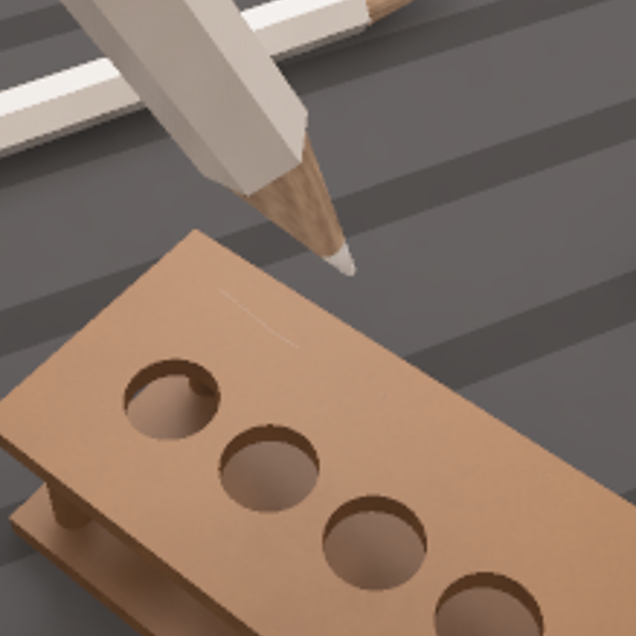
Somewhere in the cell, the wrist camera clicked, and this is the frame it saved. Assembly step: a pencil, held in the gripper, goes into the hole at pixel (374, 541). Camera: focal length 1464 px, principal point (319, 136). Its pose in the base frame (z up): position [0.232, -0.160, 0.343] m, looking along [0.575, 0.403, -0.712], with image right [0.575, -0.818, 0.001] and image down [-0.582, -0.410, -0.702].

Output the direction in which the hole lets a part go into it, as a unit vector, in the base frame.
[0.00, 0.00, -1.00]

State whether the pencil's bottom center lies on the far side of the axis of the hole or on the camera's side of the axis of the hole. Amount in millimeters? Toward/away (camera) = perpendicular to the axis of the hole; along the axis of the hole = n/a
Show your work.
Bottom at (350, 271), hole at (374, 541)
Gap along the axis ≈ 34.2 mm
Pushed straight in, it lands at (344, 478)
Its miss has a component of 61.8 px away from the camera
Scale that way ≈ 8.63 px/mm
Offset = 61.8 / 8.63 = 7.2 mm
Answer: Far side, 7.2 mm

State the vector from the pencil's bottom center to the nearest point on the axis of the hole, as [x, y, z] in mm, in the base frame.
[-4.3, -6.6, 0.0]

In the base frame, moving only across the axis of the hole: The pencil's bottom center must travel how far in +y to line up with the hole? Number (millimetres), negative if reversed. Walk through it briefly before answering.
Move right ≈ 3.3 mm, along [0.53, -0.85, 0.00]
Move away from the camera ≈ -7.2 mm, along [0.85, 0.53, 0.00]
y: 3.3 × -0.85 + -7.2 × 0.53 = -6.6 mm
Answer: -6.6

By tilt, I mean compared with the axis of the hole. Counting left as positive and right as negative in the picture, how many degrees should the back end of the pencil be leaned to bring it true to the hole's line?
-21°

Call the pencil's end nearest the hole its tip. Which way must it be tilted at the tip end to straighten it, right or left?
left

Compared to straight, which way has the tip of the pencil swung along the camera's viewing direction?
Away from the camera
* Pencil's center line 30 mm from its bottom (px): (205, 76)
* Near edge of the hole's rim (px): (373, 590)
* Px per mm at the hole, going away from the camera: 8.9
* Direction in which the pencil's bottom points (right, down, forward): [0.37, 0.54, 0.76]
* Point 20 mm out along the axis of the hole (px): (380, 431)
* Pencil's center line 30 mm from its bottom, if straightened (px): (356, 12)
